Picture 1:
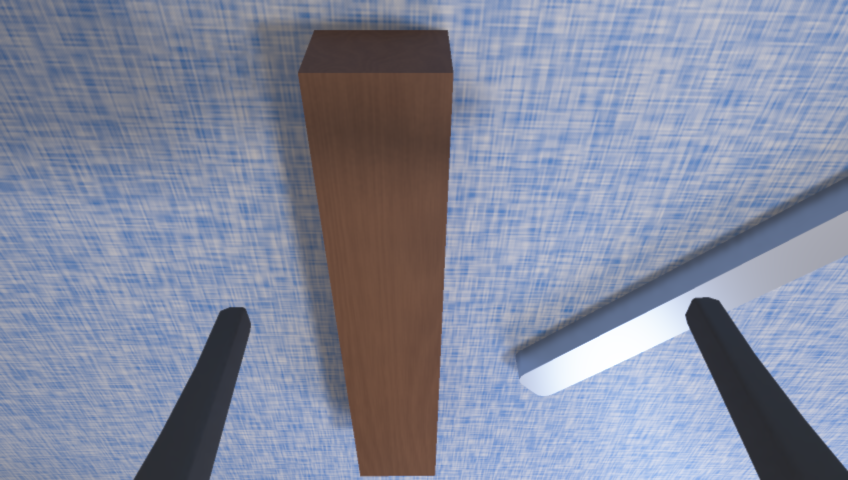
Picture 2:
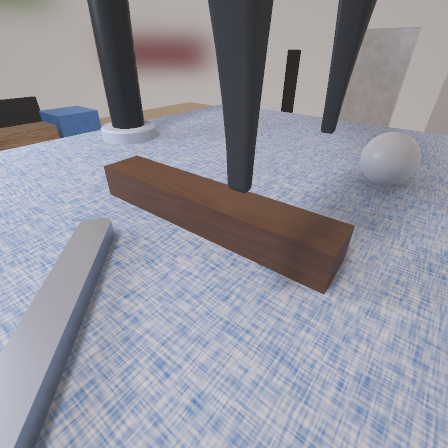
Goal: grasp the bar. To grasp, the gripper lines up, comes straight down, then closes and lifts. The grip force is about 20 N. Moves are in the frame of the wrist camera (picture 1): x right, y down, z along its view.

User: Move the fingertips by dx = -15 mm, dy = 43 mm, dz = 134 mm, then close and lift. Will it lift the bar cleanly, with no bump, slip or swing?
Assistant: Yes.

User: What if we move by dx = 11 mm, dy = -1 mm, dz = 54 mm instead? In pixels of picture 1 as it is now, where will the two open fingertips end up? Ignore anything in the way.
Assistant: [334, 291] and [639, 284]

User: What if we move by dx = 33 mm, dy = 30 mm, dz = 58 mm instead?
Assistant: [403, 382] and [701, 375]

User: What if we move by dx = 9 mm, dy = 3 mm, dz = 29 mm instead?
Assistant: [315, 312] and [671, 304]
